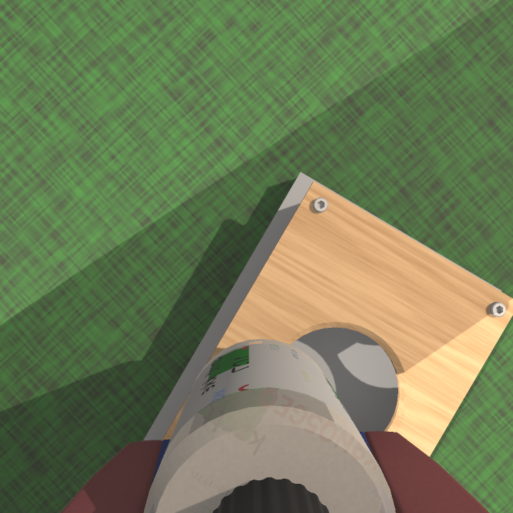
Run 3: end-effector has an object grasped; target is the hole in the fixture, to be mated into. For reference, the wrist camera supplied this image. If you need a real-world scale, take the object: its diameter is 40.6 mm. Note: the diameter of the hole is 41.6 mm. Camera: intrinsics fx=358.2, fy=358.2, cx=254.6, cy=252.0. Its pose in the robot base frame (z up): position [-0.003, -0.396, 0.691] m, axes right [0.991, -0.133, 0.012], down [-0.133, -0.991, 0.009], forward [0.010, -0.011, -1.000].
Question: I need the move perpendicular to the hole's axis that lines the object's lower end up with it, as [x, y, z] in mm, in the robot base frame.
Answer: [23.4, -3.7, 0.0]
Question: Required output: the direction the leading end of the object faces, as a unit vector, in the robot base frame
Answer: [0.00, 0.00, -1.00]
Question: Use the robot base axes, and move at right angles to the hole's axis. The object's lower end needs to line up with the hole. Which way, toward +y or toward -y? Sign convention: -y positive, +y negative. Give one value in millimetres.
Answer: 4
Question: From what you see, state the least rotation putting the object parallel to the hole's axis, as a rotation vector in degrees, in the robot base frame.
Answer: [0, 0, 0]
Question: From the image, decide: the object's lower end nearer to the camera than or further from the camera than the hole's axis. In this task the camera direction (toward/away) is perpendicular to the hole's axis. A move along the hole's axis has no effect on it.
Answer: Nearer
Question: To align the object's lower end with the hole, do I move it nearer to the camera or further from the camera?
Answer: Further
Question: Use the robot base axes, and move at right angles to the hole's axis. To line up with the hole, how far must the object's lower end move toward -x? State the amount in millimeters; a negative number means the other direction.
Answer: -23
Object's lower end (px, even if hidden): x=261, y=408
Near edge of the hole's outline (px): x=315, y=331
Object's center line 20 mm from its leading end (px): x=264, y=448
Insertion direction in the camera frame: [-0.01, -0.01, 1.00]
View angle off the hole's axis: 25.3 degrees
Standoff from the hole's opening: 11 mm
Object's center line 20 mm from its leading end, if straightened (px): x=263, y=448
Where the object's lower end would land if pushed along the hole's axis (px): x=260, y=393
